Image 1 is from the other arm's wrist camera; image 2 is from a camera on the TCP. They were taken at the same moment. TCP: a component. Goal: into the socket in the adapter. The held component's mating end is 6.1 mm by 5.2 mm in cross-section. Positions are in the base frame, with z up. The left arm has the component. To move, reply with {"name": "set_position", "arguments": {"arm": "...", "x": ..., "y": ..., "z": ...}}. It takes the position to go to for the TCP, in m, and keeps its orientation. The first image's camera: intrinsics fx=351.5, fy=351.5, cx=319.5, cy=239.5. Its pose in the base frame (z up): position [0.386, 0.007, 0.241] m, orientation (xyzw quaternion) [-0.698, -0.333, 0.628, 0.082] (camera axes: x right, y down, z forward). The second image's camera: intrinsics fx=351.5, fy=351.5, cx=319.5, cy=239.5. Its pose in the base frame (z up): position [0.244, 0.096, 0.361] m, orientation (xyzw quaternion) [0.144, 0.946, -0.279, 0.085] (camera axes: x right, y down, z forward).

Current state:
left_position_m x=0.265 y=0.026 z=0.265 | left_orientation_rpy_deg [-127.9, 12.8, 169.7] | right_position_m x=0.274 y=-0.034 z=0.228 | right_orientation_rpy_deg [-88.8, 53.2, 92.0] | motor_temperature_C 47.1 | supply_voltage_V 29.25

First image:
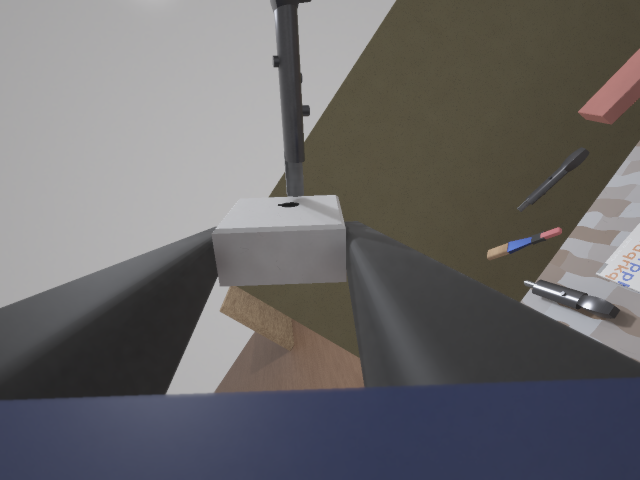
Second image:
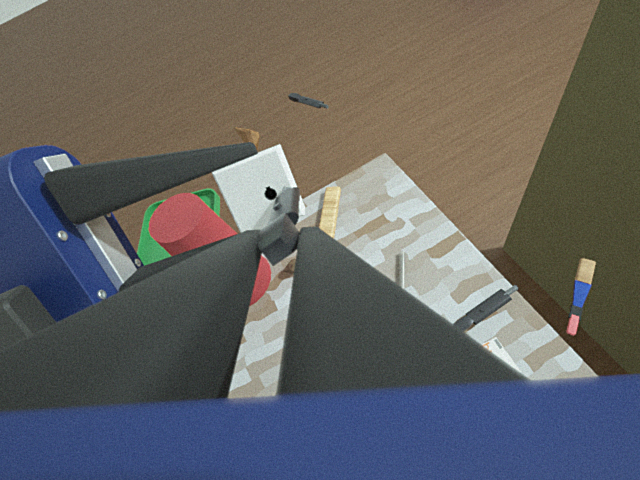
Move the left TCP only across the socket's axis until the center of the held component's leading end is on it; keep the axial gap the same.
{"name": "set_position", "arguments": {"arm": "left", "x": 0.274, "y": 0.025, "z": 0.266}}
